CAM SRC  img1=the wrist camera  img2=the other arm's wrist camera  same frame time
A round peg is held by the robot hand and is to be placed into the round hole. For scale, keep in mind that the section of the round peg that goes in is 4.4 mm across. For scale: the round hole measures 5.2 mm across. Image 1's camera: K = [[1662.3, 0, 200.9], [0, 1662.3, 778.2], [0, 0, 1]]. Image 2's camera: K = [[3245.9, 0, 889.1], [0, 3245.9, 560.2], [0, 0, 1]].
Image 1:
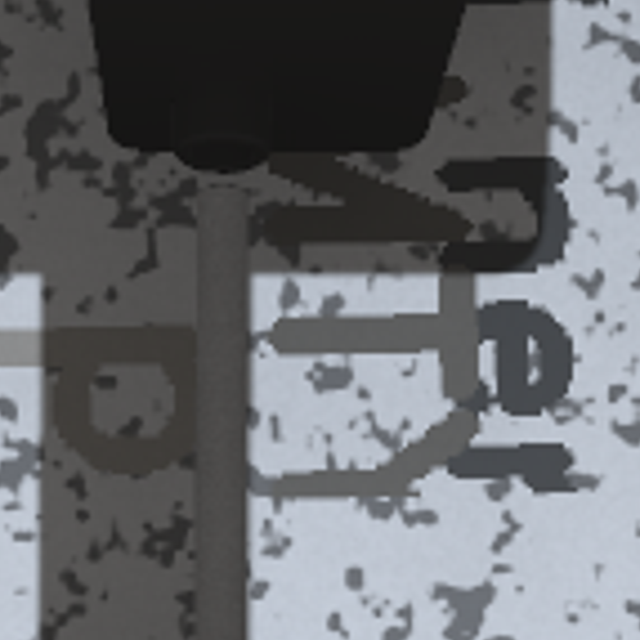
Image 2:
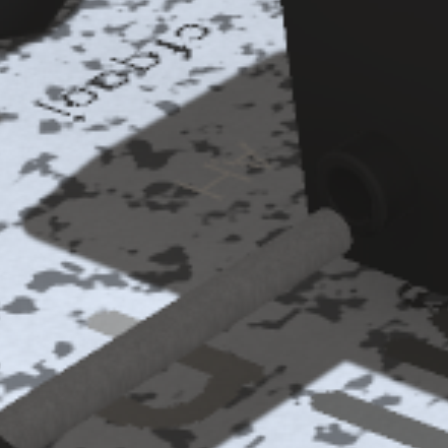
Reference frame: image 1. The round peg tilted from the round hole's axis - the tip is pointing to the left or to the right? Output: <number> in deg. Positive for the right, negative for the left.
0
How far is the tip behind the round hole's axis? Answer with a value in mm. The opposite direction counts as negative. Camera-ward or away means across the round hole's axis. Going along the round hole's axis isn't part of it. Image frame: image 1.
2.4
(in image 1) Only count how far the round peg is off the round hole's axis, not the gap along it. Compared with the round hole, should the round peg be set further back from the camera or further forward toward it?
Further forward
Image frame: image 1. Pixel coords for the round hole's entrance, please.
(222, 156)
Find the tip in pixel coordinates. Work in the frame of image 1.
(222, 190)
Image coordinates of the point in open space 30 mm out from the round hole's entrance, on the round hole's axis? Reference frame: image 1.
(219, 510)
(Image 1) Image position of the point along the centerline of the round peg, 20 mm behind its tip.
(221, 422)
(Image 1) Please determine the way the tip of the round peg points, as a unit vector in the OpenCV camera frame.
[0.01, -1.00, 0.02]
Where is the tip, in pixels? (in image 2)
(336, 228)
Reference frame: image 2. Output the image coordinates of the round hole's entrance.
(348, 195)
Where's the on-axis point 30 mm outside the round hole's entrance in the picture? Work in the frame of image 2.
(105, 348)
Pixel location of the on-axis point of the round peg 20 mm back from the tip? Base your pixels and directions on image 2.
(178, 329)
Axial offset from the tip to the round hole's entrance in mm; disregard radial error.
2.0 mm
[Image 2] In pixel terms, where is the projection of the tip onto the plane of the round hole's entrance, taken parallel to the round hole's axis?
(351, 219)
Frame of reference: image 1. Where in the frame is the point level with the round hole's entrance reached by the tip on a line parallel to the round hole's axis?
(222, 167)
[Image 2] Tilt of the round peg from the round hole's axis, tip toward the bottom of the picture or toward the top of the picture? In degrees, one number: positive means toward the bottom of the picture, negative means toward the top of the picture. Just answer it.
0
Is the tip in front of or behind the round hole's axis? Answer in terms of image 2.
Behind
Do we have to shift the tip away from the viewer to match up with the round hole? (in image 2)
No
